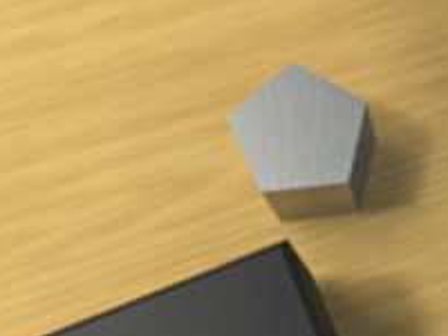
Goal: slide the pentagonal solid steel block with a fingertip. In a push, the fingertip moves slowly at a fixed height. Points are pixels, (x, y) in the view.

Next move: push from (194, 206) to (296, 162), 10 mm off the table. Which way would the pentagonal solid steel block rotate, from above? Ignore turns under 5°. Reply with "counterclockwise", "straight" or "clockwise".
straight
